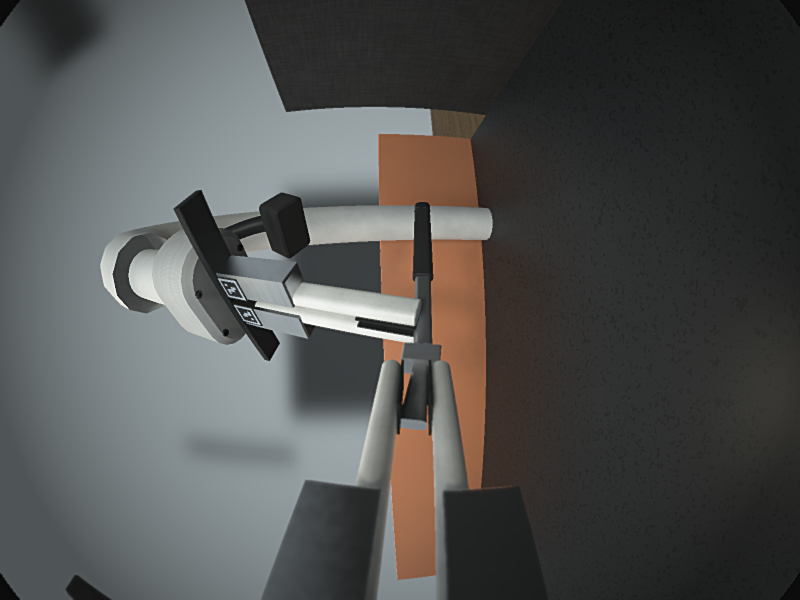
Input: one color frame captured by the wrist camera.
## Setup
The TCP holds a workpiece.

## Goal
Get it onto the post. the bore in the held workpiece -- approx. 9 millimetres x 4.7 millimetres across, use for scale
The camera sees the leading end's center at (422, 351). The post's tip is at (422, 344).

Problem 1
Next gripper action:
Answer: Swing the workpiece's back end 5 degrees right, pivoting on its leading end. Then push it straight on.
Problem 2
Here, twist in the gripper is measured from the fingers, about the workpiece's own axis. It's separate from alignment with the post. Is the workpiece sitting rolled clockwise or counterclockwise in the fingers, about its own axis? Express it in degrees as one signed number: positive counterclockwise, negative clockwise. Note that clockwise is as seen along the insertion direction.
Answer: 2
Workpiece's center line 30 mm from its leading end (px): (414, 414)
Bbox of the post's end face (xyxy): [413, 342, 432, 347]
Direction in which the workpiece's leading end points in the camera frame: [0.15, -0.70, 0.70]
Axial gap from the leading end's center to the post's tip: 3 mm
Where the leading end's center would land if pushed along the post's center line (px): (422, 345)
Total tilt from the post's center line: 6 degrees
